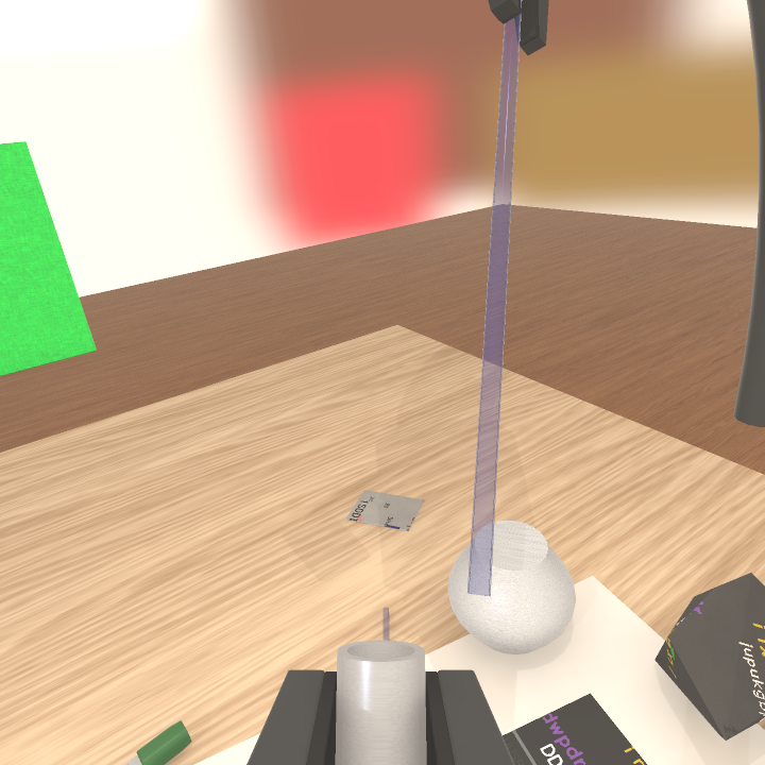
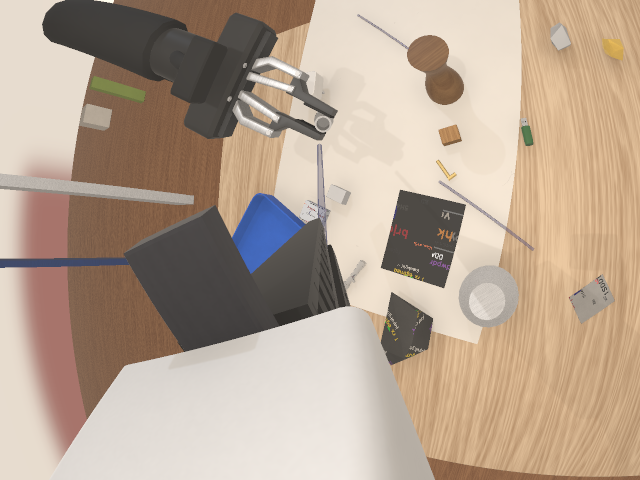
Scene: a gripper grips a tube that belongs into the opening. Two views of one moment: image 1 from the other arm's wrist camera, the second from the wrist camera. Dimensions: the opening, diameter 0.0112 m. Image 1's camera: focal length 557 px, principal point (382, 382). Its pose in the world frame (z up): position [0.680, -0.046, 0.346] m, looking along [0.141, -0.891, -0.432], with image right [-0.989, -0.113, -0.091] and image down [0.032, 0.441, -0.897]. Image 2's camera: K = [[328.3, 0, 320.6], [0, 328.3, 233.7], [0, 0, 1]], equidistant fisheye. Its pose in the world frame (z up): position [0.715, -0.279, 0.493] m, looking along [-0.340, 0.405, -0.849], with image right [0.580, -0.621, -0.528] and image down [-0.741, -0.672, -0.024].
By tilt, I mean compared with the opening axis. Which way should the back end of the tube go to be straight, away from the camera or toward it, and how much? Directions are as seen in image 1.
Toward the camera, 6 degrees.
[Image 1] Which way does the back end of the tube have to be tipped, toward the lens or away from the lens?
Toward the lens
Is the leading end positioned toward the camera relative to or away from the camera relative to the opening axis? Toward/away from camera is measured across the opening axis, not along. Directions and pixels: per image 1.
Away
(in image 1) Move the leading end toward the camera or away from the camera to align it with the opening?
Toward
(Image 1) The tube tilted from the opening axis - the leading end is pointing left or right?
Left
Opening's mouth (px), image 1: (381, 650)
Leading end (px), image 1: (478, 594)
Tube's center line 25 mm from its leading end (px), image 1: (486, 456)
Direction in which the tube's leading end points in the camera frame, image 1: [-0.12, 0.94, -0.32]
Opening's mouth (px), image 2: (323, 124)
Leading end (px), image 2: (319, 146)
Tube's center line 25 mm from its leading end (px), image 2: (319, 155)
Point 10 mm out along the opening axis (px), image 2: (322, 125)
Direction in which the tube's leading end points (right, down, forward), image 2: [-0.01, -0.54, 0.84]
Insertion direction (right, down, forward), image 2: [0.02, -0.40, 0.91]
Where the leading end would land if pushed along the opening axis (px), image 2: (319, 144)
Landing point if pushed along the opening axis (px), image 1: (480, 642)
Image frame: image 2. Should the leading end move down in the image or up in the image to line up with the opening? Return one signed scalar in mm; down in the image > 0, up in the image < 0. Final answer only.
-18.1
